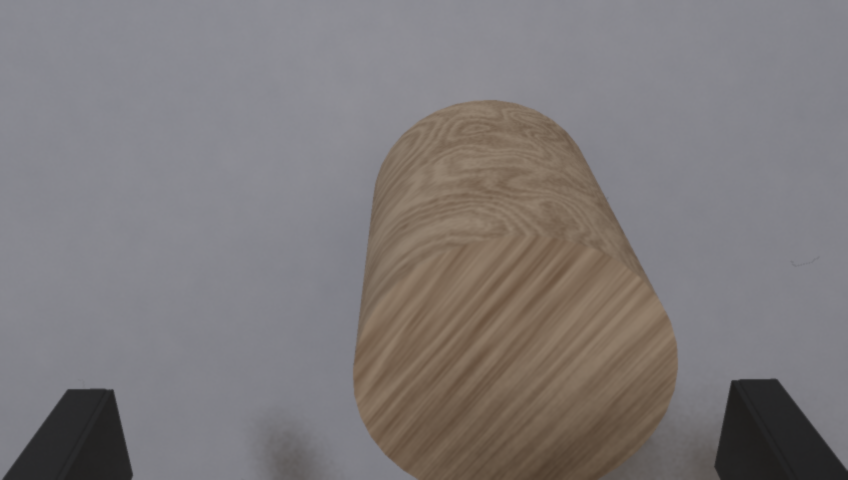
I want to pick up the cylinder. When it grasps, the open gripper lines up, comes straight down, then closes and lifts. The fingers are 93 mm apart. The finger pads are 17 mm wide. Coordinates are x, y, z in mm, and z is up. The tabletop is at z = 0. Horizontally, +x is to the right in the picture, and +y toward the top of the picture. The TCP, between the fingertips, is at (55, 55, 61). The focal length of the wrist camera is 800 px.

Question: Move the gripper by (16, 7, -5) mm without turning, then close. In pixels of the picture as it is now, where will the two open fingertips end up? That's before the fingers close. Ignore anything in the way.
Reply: (225, 377) and (817, 368)

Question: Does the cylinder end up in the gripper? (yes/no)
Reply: yes
